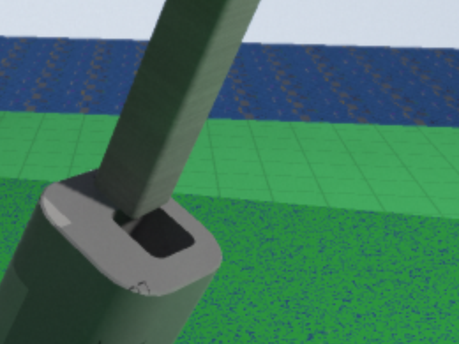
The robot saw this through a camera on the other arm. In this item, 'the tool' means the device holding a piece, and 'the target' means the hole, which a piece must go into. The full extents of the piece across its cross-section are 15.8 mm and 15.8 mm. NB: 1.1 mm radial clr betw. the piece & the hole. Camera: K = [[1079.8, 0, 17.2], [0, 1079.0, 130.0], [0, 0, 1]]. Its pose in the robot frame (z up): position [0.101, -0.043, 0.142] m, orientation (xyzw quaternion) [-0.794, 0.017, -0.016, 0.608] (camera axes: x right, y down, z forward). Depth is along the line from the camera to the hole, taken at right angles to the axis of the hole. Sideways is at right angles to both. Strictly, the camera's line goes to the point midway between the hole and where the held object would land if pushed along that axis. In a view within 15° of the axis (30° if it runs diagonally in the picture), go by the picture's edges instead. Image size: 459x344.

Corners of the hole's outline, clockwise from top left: (106, 214), (149, 197), (199, 242), (157, 261)
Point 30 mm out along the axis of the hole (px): (203, 136)
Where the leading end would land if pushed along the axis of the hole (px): (129, 194)
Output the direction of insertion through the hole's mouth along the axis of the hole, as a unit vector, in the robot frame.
[-0.31, 0.32, -0.89]
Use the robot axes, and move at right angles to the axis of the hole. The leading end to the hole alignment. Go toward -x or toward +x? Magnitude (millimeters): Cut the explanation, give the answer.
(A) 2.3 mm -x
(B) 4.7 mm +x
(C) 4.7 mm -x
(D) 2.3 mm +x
B
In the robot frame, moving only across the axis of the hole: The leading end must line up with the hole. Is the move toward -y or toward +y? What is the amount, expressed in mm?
-y, 10.7 mm
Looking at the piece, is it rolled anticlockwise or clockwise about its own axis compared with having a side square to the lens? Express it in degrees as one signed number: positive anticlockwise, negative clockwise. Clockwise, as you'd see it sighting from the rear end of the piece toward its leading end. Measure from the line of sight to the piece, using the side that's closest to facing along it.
-28
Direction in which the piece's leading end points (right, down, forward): [-0.24, 0.76, 0.61]
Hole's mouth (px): (153, 228)
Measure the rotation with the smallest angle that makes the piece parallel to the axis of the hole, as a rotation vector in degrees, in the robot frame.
[-4, 5, 3]
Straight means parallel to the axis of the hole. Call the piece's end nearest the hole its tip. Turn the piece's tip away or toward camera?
toward
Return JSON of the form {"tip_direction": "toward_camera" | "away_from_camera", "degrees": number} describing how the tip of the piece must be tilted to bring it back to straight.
{"tip_direction": "toward_camera", "degrees": 6}
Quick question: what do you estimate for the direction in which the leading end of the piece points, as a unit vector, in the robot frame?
[-0.22, 0.40, -0.89]
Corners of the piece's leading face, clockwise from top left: (89, 181), (129, 163), (172, 200), (132, 220)
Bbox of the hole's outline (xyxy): [106, 197, 199, 261]
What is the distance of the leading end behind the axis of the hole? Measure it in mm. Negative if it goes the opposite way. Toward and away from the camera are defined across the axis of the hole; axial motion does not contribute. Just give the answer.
8.9
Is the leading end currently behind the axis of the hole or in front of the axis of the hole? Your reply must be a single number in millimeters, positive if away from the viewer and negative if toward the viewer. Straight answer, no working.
8.9
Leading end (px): (131, 191)
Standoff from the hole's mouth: 1.1 mm
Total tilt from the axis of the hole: 7°
